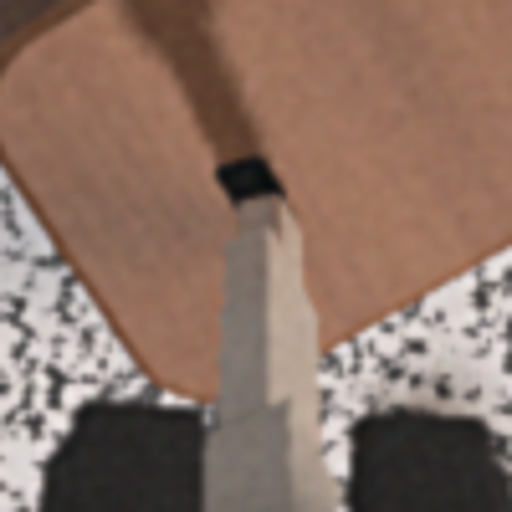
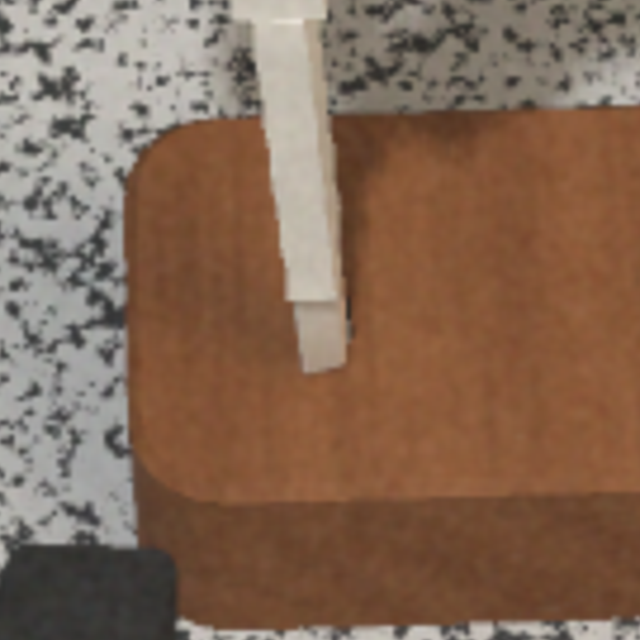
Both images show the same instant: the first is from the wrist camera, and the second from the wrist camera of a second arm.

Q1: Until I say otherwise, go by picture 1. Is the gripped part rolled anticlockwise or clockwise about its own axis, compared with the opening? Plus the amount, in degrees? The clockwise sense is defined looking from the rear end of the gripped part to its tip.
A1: clockwise, 4°
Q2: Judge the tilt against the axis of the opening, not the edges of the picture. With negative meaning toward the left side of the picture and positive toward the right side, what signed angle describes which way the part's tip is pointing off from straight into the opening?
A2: +5°
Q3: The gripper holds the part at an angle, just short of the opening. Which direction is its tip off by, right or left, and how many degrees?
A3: Right, 5 degrees
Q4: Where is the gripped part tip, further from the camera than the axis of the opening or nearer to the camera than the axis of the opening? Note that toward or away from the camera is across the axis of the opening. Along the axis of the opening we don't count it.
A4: further
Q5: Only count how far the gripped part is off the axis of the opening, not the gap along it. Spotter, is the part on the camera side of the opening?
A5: No
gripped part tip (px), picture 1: (271, 224)
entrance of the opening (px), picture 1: (253, 189)
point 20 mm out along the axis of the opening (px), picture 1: (276, 281)
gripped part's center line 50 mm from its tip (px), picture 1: (270, 502)
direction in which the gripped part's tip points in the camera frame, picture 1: [0.08, -0.47, 0.88]
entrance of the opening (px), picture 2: (325, 319)
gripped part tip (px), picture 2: (325, 344)
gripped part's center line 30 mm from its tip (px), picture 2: (296, 109)
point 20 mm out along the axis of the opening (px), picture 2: (328, 175)
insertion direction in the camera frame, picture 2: [0.00, 0.42, 0.91]
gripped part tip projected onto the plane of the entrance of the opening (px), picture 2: (325, 351)
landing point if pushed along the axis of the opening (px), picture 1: (270, 220)
